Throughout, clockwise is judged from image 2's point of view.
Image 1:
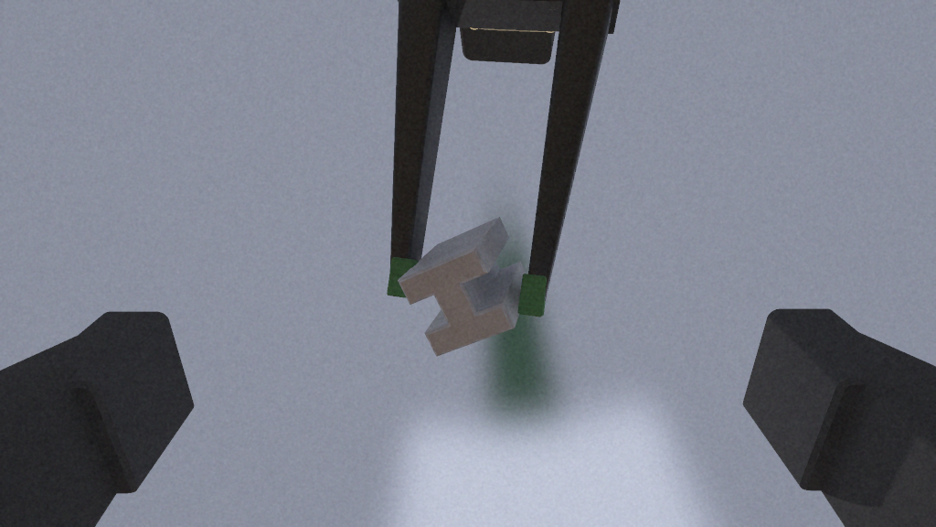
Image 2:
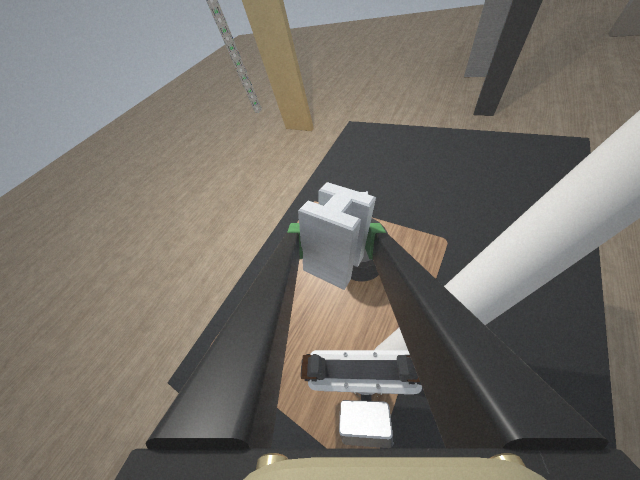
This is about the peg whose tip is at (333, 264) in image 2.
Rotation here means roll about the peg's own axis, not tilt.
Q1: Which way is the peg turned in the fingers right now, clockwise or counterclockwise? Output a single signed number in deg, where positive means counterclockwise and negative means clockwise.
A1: -30

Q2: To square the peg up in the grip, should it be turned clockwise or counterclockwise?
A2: Counterclockwise
